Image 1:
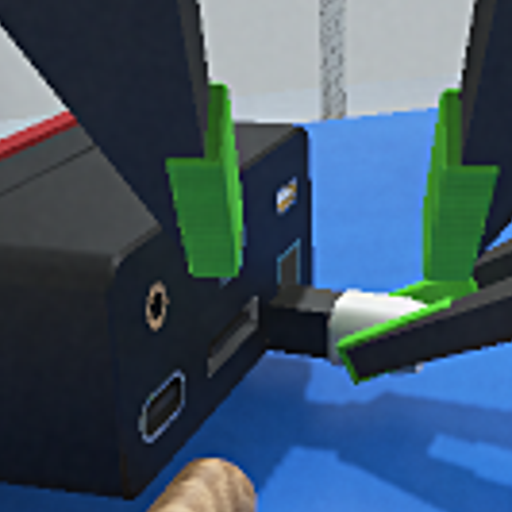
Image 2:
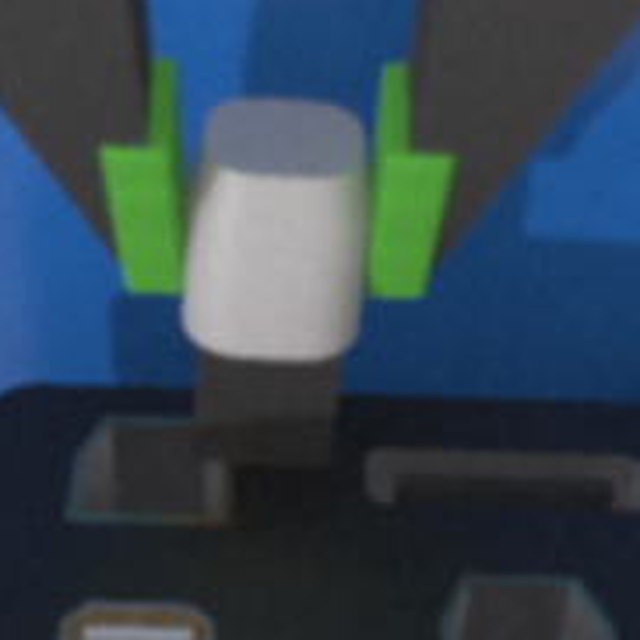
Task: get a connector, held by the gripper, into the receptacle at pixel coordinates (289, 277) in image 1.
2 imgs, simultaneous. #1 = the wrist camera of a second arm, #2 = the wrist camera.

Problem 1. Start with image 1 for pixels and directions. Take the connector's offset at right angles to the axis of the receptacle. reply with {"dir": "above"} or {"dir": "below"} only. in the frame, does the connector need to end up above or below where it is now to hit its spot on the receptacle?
{"dir": "above"}
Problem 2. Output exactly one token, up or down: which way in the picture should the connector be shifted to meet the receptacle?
up
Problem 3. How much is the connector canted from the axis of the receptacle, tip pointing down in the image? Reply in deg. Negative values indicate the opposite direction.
-2.8
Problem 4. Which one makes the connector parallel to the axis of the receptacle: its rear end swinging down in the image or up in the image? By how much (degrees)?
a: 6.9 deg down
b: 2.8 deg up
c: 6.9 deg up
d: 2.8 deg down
b
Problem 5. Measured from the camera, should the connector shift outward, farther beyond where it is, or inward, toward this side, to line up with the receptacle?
Outward
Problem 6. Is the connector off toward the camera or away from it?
toward
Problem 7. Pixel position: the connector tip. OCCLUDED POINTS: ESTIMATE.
(277, 318)
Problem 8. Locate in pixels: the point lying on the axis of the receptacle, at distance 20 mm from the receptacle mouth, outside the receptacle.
(360, 283)
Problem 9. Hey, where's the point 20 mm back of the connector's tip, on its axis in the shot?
(349, 328)
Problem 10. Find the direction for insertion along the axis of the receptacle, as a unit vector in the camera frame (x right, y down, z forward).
[-0.97, -0.07, 0.25]
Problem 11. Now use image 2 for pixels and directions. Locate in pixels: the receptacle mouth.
(154, 468)
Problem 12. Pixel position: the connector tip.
(261, 424)
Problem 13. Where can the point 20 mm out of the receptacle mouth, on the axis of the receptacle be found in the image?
(151, 339)
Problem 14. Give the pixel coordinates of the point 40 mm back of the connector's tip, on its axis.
(284, 139)
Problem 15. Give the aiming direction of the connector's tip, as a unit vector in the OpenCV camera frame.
[-0.09, 0.81, 0.58]
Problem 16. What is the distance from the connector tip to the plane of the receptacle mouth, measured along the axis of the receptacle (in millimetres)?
0.6 mm
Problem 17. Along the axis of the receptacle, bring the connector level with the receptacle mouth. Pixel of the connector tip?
(261, 427)
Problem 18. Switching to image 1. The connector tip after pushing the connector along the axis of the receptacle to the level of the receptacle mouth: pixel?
(275, 318)
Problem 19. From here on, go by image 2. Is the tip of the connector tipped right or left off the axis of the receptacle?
Left
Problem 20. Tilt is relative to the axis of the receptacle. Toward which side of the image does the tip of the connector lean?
Left
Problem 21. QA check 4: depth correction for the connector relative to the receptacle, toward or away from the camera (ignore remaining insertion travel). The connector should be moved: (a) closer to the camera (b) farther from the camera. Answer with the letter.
a
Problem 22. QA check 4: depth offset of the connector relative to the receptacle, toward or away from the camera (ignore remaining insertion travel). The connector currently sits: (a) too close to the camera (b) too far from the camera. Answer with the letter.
b
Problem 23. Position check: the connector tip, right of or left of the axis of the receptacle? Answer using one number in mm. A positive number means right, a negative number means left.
12.6
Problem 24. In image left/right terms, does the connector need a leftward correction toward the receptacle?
Yes
